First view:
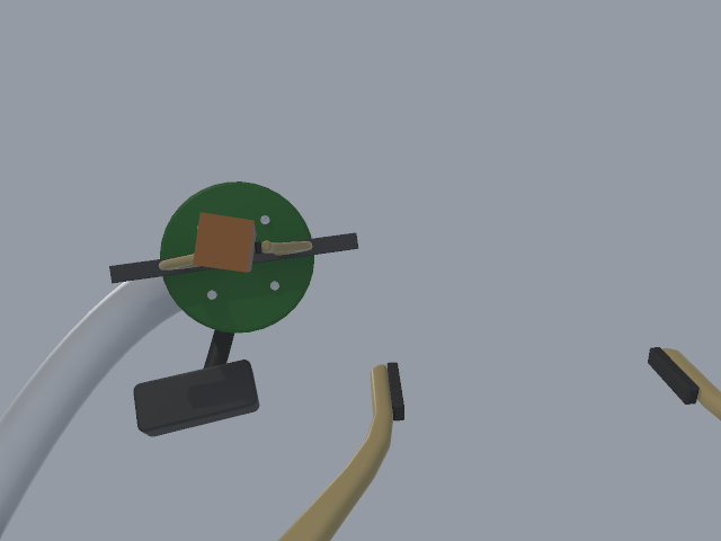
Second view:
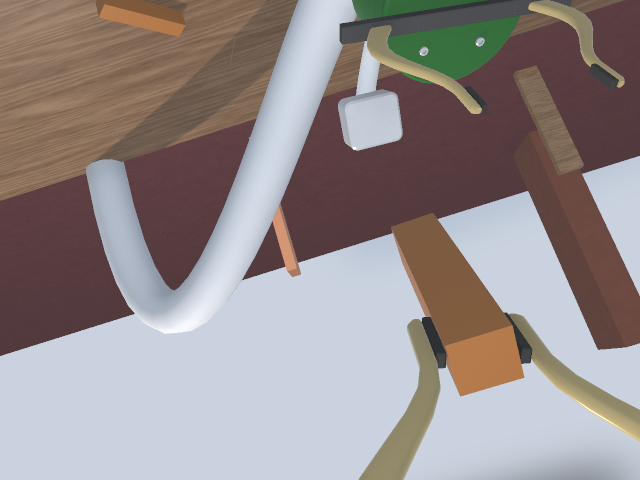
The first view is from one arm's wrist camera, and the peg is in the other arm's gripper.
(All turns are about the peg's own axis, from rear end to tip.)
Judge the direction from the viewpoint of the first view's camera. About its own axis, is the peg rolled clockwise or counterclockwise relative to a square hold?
clockwise
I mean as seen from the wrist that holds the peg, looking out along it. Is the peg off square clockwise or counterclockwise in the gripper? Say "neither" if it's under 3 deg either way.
counterclockwise
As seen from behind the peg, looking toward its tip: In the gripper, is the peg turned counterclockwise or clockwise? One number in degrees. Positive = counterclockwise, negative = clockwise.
16
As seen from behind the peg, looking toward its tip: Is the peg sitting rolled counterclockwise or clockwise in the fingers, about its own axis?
counterclockwise
